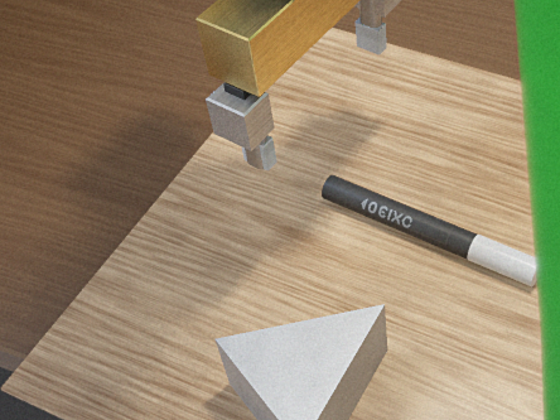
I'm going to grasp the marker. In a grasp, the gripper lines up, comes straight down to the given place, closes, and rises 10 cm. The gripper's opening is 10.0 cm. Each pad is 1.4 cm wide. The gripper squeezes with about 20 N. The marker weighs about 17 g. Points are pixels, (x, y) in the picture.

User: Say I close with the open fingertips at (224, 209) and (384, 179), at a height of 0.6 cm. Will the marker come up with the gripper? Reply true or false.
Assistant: false
